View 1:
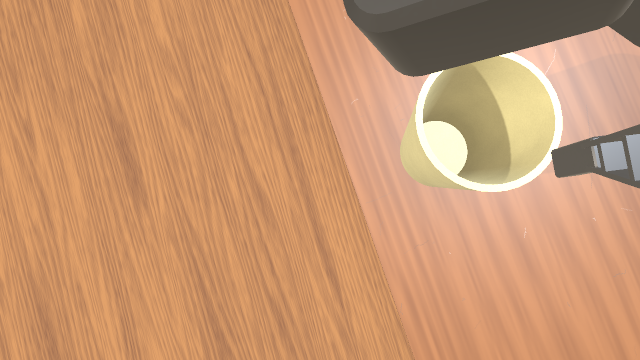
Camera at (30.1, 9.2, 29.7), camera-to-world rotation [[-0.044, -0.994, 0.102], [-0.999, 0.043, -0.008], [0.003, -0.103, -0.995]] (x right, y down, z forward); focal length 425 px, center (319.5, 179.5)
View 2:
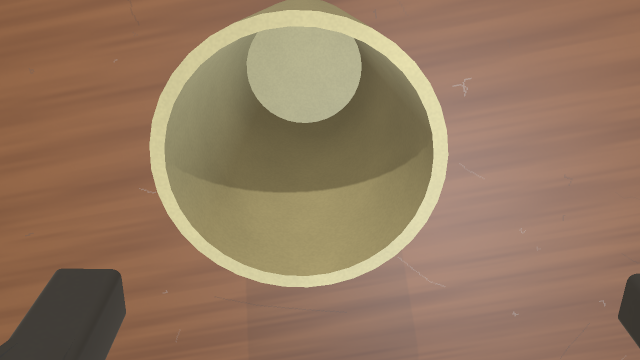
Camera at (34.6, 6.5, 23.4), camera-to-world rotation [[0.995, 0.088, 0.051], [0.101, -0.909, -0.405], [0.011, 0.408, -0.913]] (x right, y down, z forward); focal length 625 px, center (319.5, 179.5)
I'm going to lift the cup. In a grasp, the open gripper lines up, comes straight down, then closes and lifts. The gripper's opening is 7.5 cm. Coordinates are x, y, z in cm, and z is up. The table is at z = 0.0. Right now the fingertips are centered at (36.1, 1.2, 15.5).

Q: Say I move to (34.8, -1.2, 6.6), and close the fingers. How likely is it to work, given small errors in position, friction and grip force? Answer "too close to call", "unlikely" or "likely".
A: too close to call

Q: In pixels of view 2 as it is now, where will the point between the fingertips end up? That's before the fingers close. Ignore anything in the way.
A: (294, 183)

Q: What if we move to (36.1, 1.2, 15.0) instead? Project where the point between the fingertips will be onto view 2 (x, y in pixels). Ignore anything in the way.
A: (371, 275)
